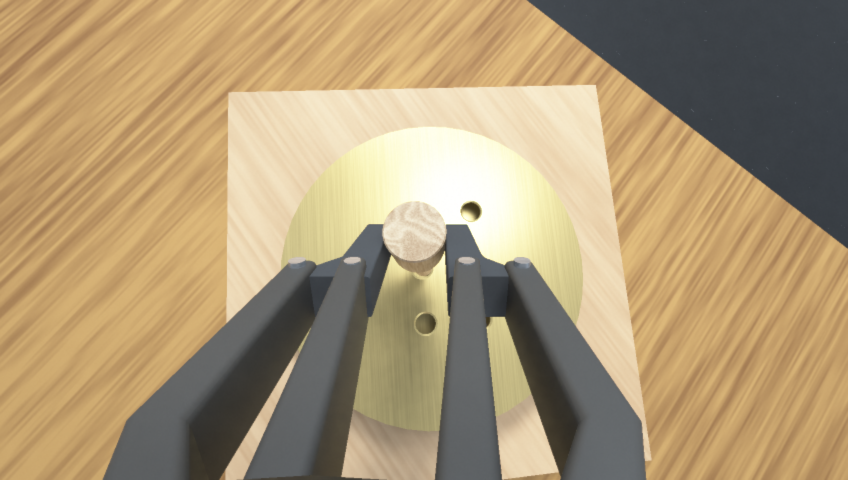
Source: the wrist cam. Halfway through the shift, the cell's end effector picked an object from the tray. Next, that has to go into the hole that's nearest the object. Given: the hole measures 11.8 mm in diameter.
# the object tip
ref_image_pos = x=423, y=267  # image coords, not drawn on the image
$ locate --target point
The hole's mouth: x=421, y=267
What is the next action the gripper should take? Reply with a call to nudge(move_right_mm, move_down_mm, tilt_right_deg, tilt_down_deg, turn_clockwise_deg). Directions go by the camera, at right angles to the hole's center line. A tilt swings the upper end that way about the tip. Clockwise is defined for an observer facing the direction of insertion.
nudge(-0.1, -1.0, 5, 4, 0)
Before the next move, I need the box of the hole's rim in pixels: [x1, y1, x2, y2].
[411, 257, 431, 277]
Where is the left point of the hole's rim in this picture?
x=411, y=267
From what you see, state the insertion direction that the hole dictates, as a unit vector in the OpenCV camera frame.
[-0.08, 0.14, 0.99]
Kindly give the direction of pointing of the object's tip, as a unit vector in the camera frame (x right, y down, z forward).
[0.00, 0.22, 0.98]
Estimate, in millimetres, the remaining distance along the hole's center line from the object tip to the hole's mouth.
Hard to tell when looking along the axis: probably 11 to 33 mm. A look from the side would settle it.
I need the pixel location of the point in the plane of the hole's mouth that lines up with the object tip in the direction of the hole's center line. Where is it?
x=422, y=269
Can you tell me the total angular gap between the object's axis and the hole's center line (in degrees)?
6
